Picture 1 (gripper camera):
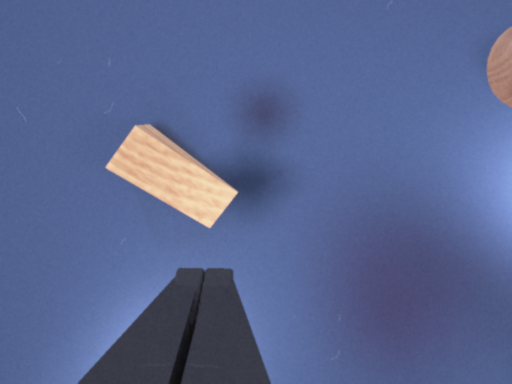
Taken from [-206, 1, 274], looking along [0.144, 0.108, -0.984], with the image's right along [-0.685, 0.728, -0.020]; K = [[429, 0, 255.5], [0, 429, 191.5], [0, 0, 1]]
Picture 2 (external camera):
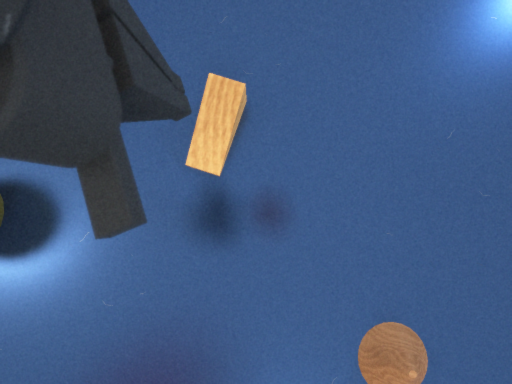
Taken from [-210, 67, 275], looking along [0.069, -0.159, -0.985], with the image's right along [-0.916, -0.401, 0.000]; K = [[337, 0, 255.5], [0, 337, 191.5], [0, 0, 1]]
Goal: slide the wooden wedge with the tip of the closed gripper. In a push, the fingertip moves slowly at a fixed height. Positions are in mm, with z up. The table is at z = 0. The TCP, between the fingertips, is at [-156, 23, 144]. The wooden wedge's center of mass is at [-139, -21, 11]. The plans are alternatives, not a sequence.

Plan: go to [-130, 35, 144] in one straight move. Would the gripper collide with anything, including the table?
No.

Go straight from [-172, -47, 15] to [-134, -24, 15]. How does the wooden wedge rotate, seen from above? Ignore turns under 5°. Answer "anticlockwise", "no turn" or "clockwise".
anticlockwise

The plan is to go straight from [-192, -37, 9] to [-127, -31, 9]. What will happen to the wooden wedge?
It slides, and turns counterclockwise by about 55° (seen from above).

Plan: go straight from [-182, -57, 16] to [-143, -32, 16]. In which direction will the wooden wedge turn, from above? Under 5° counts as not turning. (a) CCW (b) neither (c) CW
a

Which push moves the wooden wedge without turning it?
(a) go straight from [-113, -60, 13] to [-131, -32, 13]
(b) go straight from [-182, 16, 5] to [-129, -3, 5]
(a)
